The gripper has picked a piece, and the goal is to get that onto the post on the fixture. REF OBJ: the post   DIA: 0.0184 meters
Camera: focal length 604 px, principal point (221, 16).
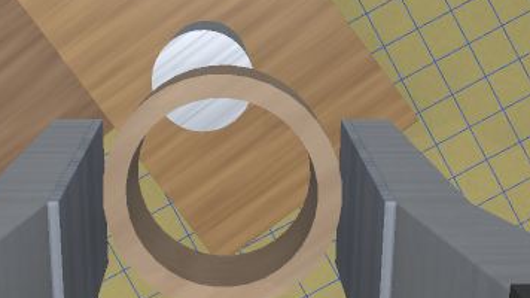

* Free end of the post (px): (202, 81)
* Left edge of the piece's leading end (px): (117, 170)
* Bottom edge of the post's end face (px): (202, 131)
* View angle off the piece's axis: 18 degrees
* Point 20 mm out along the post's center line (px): (198, 103)
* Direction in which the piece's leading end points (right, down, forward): [0.04, -0.06, 1.00]
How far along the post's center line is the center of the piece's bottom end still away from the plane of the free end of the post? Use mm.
Can't tell exactly when looking along the axis: probably 8 to 20 mm. A side view would settle it.
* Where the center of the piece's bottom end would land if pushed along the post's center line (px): (223, 151)
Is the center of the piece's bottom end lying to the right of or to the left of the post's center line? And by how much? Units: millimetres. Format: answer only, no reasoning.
3.7 mm right
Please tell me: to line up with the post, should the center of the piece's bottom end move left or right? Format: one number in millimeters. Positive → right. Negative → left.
-3.7
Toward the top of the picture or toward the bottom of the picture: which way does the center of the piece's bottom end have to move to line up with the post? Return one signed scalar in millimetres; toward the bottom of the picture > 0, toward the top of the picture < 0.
-12.9
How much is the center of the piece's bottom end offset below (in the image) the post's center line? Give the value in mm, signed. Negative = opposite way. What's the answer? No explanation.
12.9
